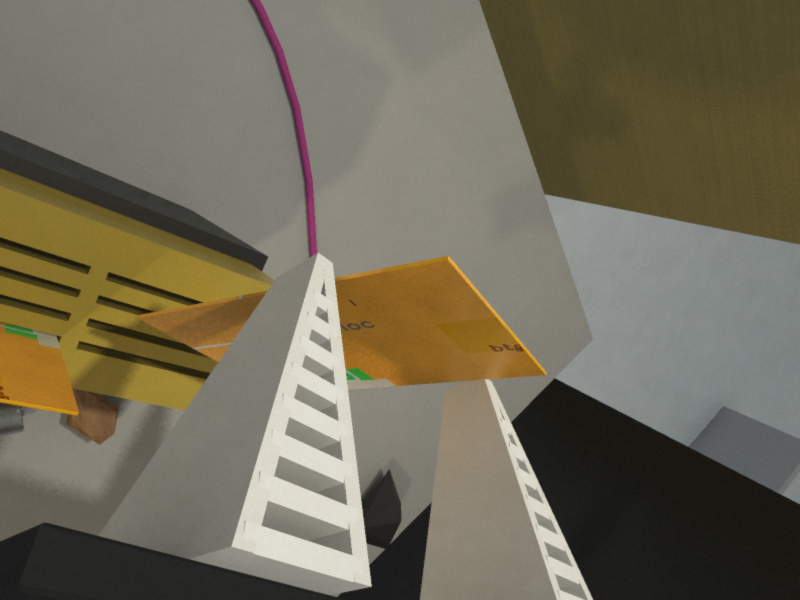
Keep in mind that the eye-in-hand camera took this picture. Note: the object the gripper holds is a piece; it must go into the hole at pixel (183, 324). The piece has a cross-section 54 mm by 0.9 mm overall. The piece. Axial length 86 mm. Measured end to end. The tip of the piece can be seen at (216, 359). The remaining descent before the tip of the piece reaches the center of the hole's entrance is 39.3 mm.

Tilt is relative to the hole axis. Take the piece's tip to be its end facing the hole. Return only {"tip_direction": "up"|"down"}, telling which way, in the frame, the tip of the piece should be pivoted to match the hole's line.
{"tip_direction": "up"}
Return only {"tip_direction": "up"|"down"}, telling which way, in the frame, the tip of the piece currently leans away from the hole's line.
{"tip_direction": "down"}
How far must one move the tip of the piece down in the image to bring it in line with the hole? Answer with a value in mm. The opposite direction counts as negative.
2.9
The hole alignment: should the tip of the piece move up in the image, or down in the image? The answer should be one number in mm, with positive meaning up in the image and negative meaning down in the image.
-2.9
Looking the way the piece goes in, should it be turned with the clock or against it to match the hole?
Against it
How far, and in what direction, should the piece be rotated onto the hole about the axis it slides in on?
12 degrees counterclockwise
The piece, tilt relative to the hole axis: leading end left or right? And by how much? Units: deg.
Left, 29 degrees
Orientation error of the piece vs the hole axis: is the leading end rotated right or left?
Left
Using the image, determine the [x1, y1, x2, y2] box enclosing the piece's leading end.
[141, 317, 275, 393]
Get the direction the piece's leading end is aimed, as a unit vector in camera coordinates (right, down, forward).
[-0.86, 0.13, 0.50]
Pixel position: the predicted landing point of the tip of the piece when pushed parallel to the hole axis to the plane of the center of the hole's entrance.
(179, 316)
